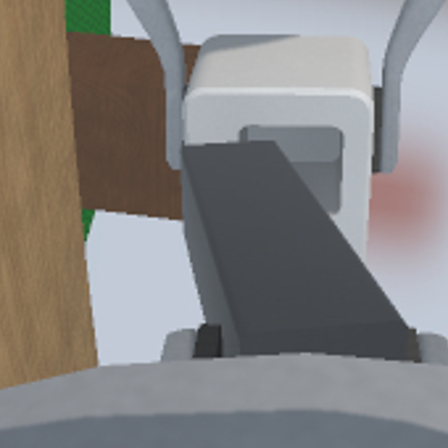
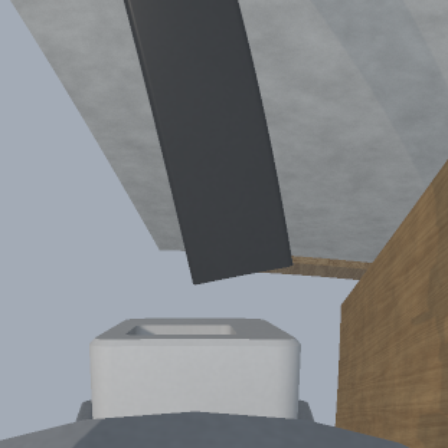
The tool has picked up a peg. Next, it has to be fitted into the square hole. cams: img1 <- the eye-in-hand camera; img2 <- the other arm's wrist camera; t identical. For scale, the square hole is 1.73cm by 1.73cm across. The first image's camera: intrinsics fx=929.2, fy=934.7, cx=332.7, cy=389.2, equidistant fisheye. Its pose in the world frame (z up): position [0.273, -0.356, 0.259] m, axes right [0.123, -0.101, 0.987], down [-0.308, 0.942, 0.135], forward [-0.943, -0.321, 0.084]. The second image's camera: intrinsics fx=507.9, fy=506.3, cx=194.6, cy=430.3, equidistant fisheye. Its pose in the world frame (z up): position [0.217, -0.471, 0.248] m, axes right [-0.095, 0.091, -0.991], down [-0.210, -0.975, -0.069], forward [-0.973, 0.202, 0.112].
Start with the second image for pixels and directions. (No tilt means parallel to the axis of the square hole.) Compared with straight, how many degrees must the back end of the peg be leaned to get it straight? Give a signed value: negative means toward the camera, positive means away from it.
+14°
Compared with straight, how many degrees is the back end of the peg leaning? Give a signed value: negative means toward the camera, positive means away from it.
-14°
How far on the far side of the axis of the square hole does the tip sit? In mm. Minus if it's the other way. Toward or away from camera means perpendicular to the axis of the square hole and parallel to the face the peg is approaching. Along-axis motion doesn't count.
-3
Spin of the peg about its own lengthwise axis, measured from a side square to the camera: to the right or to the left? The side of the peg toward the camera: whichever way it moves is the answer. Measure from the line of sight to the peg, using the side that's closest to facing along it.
Right
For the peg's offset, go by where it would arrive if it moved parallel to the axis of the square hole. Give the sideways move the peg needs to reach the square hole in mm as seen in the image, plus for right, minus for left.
-9 mm
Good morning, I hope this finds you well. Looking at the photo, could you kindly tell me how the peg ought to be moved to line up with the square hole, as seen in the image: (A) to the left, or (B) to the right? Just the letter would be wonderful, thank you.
A
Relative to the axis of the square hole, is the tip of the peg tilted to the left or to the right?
Right
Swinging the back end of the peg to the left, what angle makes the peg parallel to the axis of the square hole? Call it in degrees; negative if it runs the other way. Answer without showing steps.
-12
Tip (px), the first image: [229, 189]
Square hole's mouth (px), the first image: [290, 171]
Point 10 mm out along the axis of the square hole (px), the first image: [288, 202]
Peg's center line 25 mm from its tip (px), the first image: [253, 242]
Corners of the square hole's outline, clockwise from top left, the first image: [237, 125], [344, 126], [340, 216], [240, 214]
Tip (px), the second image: [238, 264]
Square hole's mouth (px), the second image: [182, 329]
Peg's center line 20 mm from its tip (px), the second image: [213, 143]
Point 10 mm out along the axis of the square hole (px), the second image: [182, 270]
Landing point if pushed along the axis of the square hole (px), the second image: [238, 331]
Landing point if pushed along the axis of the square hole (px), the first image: [235, 156]
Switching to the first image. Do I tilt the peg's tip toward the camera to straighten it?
Yes.
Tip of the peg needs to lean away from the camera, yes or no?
No
